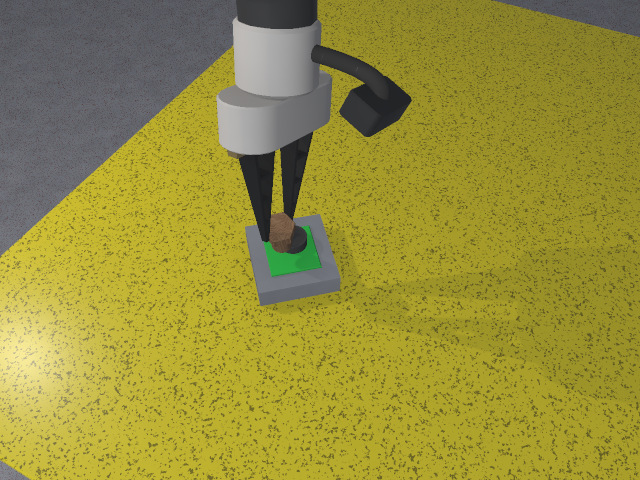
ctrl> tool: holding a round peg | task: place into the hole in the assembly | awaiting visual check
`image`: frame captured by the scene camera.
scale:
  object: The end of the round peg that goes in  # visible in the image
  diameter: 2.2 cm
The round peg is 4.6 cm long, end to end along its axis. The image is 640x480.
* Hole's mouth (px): [292, 235]
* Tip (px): [281, 243]
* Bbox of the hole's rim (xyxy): [280, 226, 304, 245]
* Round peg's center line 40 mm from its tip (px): [279, 228]
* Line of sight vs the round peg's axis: 21°
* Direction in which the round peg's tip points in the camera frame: [0.01, 0.37, 0.93]
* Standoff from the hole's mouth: 10.8 mm
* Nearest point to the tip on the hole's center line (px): [292, 229]
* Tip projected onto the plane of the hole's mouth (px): [282, 249]

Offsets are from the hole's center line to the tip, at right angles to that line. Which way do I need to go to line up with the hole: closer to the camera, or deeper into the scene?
Deeper into the scene.

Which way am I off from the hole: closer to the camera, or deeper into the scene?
Closer to the camera.

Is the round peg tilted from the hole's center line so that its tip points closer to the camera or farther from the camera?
Farther

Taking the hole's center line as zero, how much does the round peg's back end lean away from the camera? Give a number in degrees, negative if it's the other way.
-17
